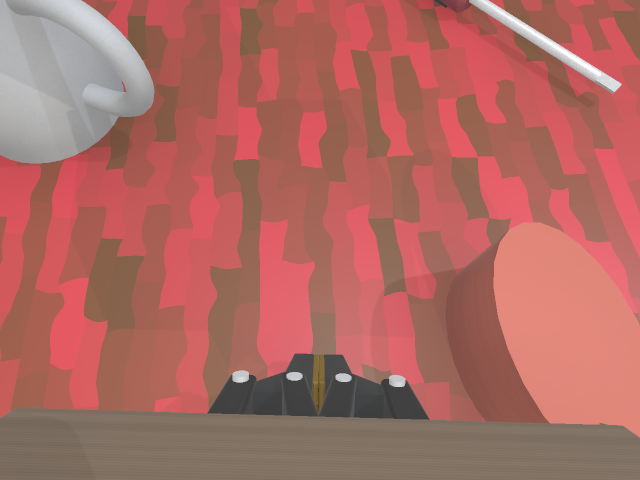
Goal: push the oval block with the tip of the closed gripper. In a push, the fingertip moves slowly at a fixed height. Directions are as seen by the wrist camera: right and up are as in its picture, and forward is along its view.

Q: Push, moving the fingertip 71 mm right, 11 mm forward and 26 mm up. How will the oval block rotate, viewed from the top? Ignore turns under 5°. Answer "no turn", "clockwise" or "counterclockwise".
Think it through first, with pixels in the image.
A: The push goes from (318, 382) to (505, 303).
In the image, it goes mostly right.
The center of mass is at (532, 344). Projected to the push's height, it's at (511, 348).
The push's line passes above the center of mass.
Pushing right, above the center of mass, turns it clockwise.
Answer: clockwise

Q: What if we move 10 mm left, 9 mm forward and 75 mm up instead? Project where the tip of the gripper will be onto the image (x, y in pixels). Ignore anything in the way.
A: (289, 171)

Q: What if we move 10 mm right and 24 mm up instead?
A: (348, 312)

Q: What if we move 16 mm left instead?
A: (273, 382)
